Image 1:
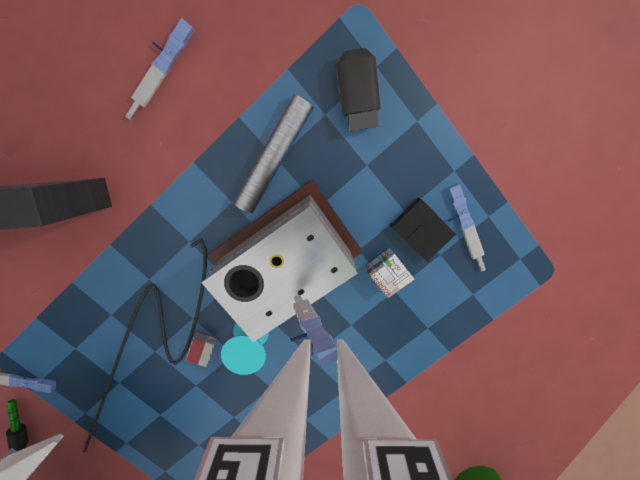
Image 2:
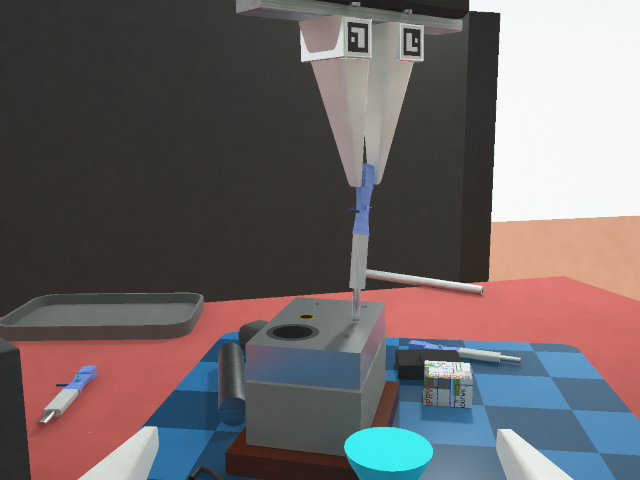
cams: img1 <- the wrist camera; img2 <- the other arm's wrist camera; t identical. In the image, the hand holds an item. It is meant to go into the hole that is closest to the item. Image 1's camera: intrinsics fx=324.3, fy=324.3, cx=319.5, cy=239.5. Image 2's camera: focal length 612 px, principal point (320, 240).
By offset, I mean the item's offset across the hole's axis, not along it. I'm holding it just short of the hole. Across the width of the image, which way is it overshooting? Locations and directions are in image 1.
To the left.
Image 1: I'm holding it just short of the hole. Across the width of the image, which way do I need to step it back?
To the right.
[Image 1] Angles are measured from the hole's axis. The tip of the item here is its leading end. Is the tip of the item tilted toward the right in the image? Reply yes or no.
no
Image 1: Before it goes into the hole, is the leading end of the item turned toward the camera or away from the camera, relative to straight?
away
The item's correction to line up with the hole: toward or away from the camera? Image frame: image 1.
Toward
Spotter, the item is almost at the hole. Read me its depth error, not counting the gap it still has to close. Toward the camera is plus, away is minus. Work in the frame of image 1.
-2.1 mm
